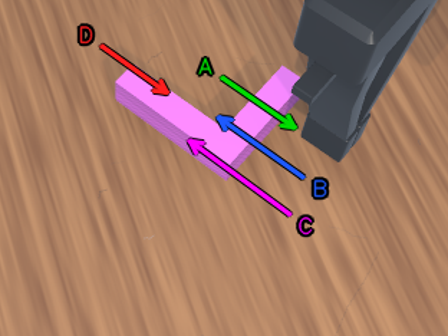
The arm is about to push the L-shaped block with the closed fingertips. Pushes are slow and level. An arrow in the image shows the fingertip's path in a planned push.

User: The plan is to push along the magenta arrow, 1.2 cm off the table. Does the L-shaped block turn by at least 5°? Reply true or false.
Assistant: true
